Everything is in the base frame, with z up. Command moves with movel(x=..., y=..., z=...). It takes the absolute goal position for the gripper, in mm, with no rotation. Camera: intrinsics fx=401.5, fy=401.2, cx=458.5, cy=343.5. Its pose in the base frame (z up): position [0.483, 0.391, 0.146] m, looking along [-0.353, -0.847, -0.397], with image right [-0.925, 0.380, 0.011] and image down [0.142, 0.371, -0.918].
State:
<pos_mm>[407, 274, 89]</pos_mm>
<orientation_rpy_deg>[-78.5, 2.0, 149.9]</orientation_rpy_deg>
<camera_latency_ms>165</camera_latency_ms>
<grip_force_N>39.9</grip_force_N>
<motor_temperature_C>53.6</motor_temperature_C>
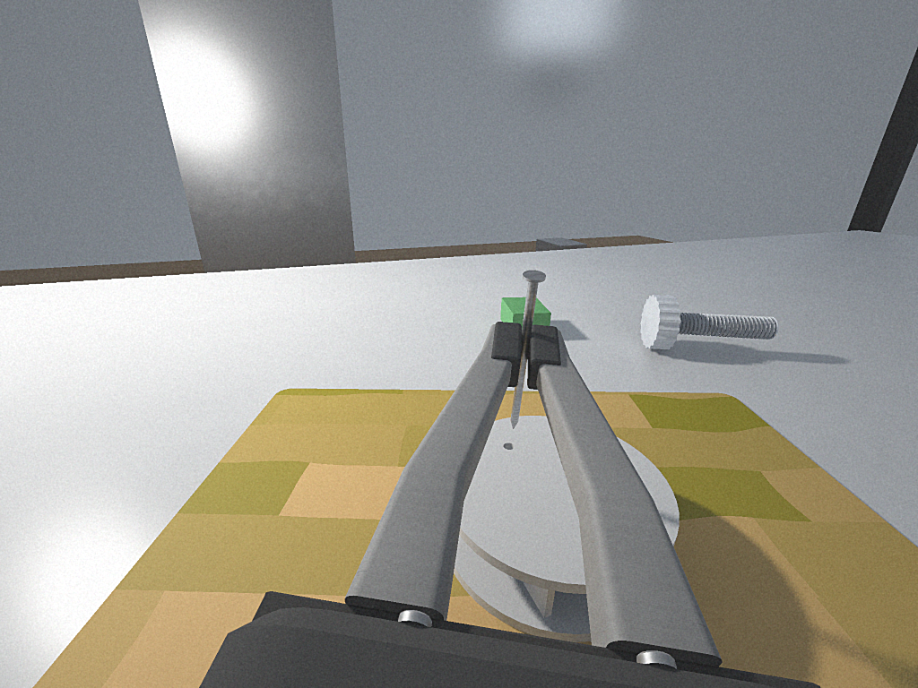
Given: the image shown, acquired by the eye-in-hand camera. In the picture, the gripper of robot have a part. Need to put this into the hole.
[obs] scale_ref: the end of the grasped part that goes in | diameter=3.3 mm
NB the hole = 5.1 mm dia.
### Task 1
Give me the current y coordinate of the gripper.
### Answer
274 mm
